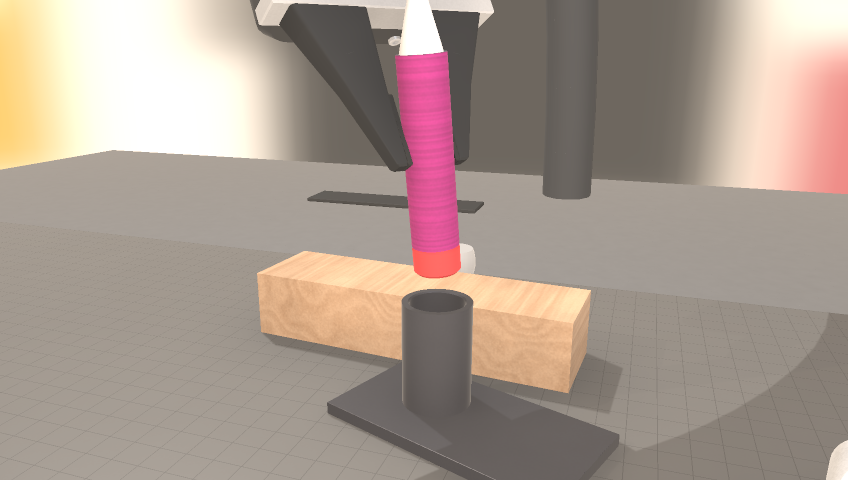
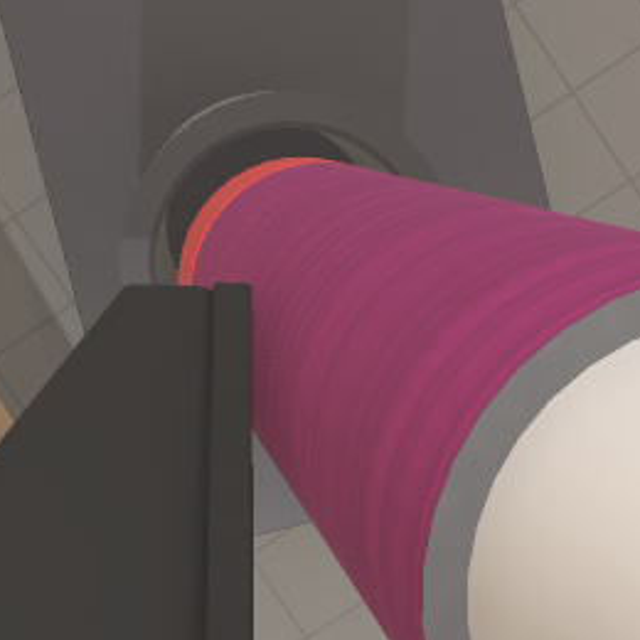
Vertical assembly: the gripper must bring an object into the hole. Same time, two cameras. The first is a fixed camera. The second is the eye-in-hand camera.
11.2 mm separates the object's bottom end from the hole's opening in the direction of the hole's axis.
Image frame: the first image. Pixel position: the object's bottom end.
(437,270)
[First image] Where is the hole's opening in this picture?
(437,301)
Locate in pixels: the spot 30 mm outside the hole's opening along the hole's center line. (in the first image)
(438,217)
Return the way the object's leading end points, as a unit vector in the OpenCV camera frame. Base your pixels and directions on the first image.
[0.08, 0.94, 0.33]
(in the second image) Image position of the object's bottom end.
(297,277)
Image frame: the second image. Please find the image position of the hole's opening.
(288,261)
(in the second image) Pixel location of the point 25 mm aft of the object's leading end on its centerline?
(370,328)
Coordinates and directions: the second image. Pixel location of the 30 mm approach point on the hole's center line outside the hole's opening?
(315,313)
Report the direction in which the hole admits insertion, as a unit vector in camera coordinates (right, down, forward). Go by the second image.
[0.03, -0.12, 0.99]
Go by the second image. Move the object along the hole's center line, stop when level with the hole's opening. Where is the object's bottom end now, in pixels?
(288,261)
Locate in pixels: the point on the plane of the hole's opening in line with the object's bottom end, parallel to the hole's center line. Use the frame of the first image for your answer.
(437,301)
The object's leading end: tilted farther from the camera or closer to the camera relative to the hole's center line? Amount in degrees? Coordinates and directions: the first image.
3° farther
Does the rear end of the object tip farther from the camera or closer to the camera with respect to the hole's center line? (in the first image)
Closer
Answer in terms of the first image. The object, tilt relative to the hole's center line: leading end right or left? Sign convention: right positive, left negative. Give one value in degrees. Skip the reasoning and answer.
5
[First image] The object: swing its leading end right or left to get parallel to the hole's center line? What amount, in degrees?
5° left
